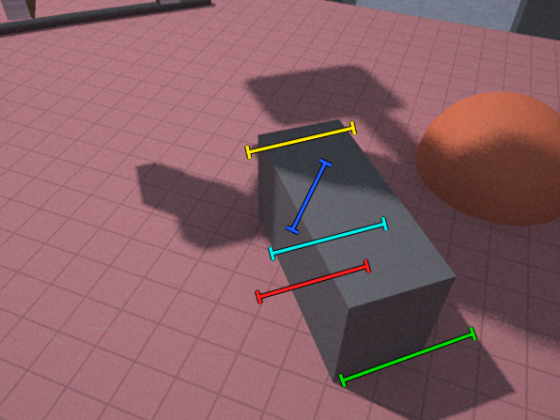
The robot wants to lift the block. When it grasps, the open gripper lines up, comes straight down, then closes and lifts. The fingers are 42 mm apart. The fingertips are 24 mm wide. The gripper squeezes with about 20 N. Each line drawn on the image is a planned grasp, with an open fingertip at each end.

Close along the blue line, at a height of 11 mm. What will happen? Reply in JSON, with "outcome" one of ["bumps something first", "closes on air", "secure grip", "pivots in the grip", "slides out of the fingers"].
{"outcome": "bumps something first"}
